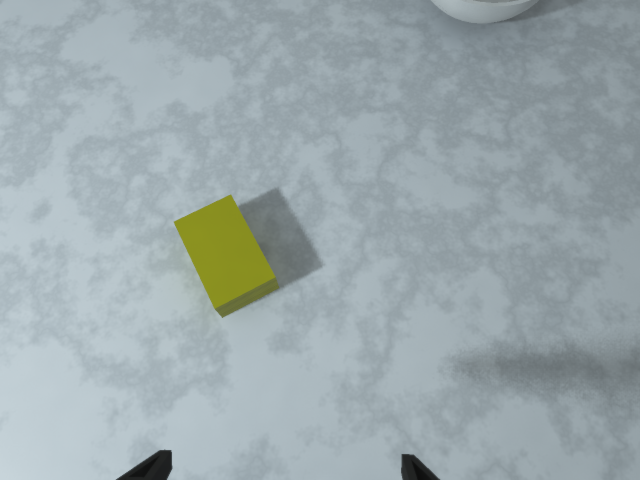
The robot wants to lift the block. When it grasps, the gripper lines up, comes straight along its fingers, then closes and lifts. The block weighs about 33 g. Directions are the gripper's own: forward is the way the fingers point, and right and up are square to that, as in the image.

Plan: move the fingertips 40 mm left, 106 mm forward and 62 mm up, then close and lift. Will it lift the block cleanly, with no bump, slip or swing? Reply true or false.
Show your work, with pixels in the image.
Open fingertips: (160, 236) and (301, 237)
Their height above the table: 19 mm
Way in: clear.
The fingers overlap it by 2 mm from their tips.
They meet a corner or a slope.
That's too steep for friction to hold.
Answer: false

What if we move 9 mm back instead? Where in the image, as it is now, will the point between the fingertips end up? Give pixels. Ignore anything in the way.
(283, 478)

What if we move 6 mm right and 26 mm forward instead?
(308, 422)
